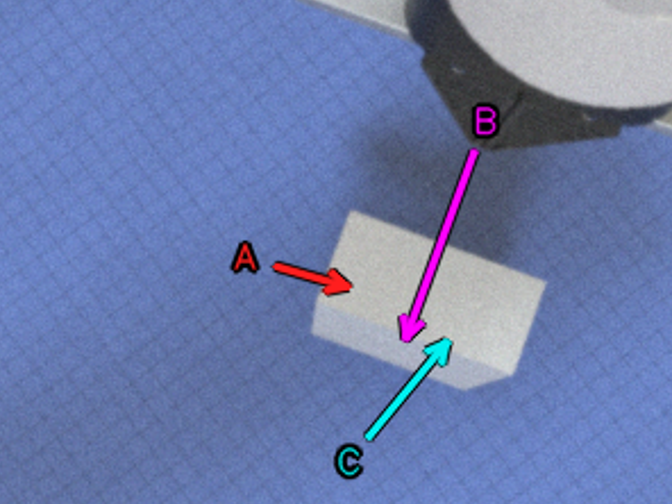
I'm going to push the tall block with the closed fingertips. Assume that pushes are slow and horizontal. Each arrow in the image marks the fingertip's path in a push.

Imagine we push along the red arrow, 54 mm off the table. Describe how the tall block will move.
It slides along with almost no turn.
